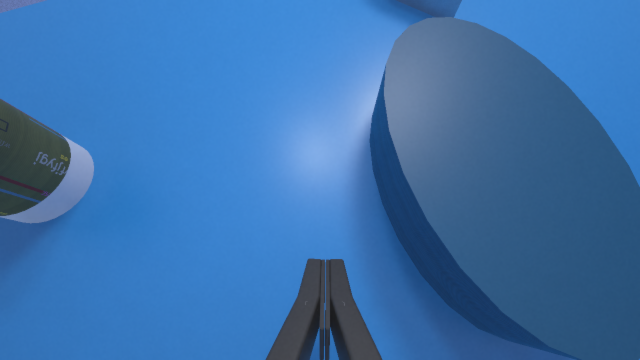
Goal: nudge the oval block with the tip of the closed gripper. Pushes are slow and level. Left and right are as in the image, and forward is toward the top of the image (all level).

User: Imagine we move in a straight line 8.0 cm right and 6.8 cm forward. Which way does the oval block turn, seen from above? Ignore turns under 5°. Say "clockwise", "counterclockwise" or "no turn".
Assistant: clockwise
